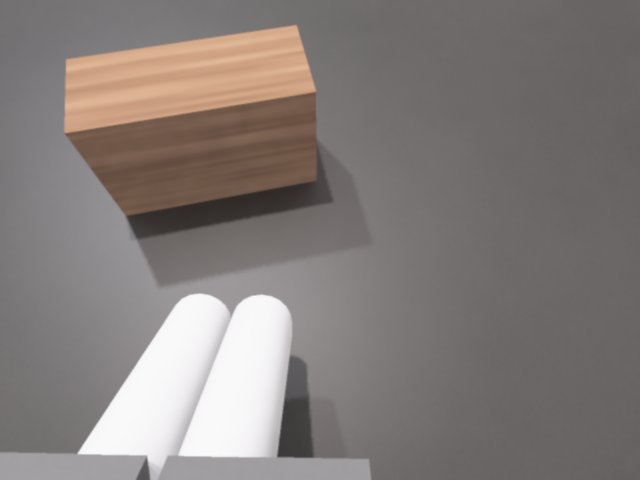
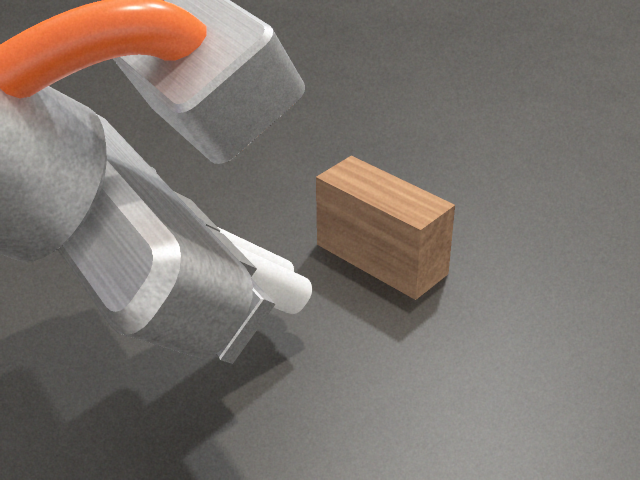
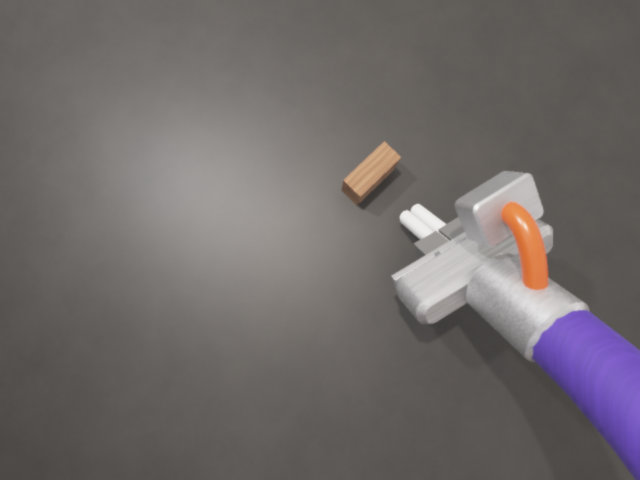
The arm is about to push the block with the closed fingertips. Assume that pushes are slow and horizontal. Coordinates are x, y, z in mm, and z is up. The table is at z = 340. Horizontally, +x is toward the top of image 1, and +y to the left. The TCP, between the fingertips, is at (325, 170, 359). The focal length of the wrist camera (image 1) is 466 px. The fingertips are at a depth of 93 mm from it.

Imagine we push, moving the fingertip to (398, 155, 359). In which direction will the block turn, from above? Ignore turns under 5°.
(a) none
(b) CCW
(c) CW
b

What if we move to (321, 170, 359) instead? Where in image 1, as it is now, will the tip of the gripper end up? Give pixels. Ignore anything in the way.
(231, 344)
